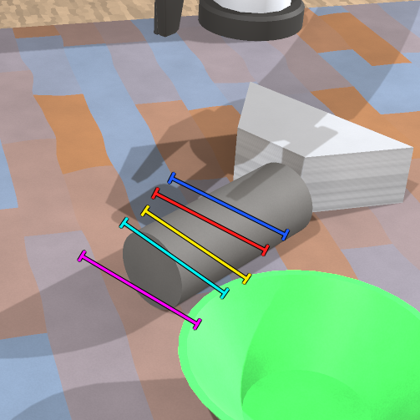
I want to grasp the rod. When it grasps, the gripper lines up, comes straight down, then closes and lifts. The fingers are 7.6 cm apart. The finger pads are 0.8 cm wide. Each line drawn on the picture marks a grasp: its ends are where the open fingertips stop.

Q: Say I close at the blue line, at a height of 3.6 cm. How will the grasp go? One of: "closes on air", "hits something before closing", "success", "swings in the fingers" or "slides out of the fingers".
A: slides out of the fingers
